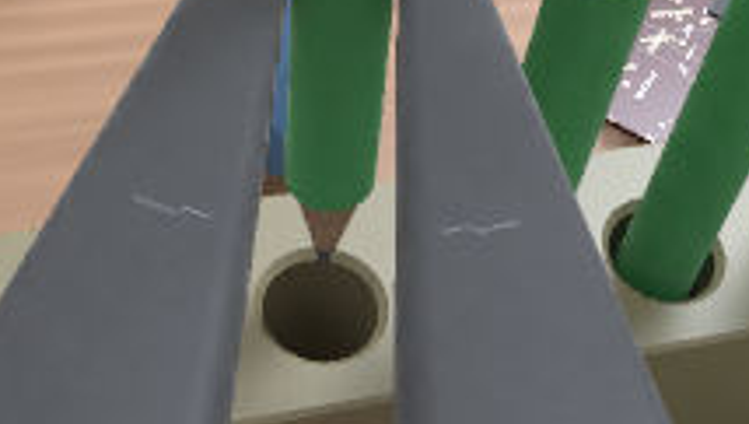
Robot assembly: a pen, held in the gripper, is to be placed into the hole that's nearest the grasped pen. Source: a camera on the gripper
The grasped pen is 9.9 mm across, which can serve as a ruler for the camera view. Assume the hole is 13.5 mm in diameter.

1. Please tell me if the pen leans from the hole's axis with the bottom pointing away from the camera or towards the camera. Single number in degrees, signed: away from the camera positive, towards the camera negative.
-1
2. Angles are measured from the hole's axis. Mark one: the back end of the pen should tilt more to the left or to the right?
right
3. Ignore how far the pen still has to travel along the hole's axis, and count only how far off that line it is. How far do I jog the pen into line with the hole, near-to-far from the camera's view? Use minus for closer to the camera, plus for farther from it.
-5 mm
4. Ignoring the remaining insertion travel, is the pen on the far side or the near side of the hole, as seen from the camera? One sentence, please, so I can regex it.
It is on the far side.
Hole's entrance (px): [321, 304]
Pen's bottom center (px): [323, 261]
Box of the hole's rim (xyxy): [262, 254, 379, 357]
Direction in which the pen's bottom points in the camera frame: [-0.08, 0.71, 0.70]
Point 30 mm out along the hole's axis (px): [356, 143]
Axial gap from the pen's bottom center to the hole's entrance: 2 mm
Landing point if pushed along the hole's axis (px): [322, 269]
